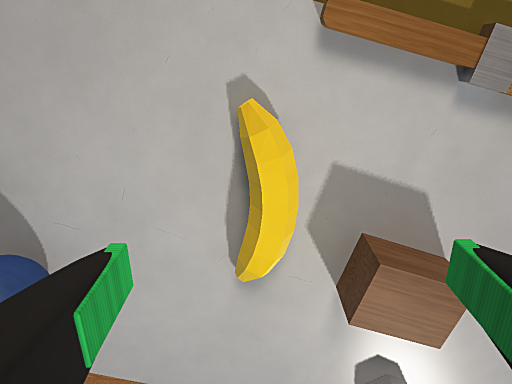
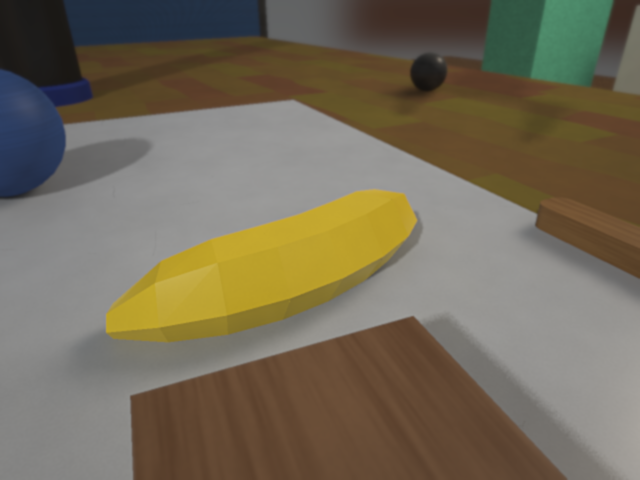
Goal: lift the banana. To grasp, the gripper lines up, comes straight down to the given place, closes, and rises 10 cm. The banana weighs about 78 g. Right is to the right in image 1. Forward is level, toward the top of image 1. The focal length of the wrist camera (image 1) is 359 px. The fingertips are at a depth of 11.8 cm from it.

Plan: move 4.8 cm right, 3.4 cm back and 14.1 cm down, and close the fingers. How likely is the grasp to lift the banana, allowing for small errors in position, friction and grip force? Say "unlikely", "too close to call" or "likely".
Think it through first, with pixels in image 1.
Open fingertips: (265, 197) and (408, 196)
Their height above the table: 0.8 cm
Way in: a finger hits the banana at (265, 212).
Answer: unlikely

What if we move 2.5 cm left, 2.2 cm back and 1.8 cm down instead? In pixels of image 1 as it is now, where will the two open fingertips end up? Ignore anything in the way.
(89, 288) and (351, 285)

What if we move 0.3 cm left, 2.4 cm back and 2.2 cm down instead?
(149, 285) and (403, 282)

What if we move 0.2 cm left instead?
(125, 264) and (443, 261)

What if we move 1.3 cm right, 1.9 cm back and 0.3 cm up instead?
(174, 317) and (481, 314)

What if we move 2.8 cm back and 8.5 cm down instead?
(184, 226) and (365, 224)

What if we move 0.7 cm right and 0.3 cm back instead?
(153, 272) and (468, 268)

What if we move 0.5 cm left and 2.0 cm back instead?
(122, 313) and (421, 310)
